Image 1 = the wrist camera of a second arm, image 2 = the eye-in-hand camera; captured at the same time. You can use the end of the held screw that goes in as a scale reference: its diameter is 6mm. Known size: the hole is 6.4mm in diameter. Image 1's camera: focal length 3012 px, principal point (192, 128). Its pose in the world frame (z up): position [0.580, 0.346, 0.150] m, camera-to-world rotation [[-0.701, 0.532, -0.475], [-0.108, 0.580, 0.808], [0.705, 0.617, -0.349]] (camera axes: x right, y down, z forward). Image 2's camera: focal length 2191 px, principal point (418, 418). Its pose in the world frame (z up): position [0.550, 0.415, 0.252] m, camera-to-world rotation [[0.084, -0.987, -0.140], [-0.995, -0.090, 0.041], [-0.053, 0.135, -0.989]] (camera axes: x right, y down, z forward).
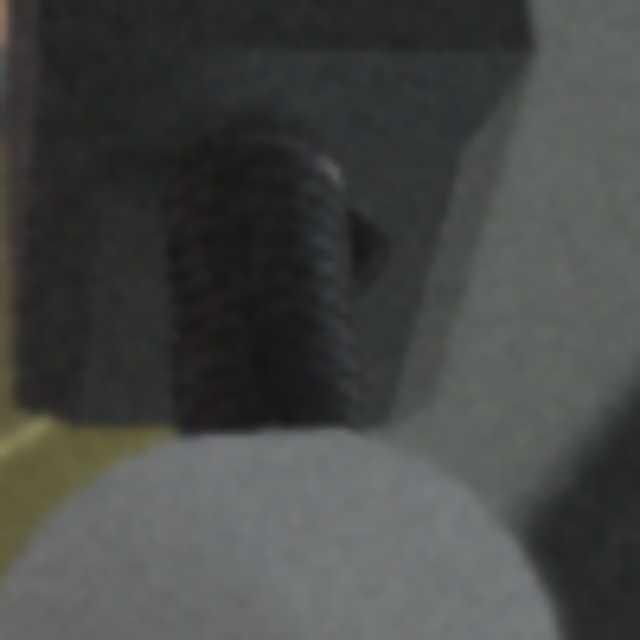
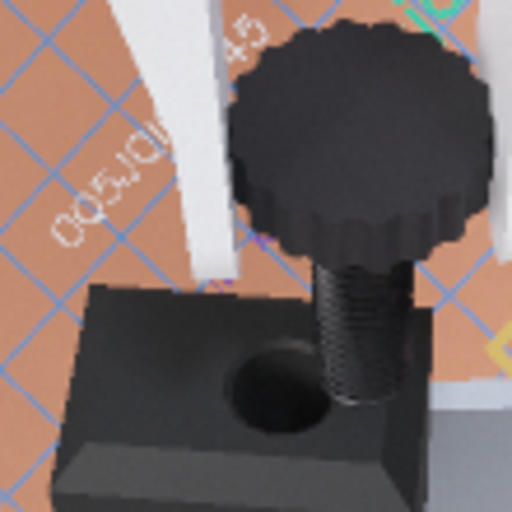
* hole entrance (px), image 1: (282, 260)
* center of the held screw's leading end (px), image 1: (250, 183)
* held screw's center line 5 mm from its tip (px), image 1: (261, 316)
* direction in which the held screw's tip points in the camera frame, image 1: [-0.06, -0.81, 0.58]
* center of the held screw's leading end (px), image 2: (363, 369)
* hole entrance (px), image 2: (283, 386)
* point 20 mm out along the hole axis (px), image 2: (269, 172)
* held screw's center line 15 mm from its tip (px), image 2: (361, 213)
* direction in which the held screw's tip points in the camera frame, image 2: [-0.02, 0.56, 0.83]
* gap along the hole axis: 0.2 mm
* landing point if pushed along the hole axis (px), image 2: (363, 371)
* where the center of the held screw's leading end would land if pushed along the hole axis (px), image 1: (250, 179)
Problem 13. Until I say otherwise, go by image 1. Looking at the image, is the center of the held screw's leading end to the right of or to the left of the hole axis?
left
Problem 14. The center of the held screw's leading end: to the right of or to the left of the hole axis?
left
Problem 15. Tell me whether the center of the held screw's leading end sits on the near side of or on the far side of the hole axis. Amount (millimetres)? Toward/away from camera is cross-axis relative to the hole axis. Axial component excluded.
4.9 mm to the near side
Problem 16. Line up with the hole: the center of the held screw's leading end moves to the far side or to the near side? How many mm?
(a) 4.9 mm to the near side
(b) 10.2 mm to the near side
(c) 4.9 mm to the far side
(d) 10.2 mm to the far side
c
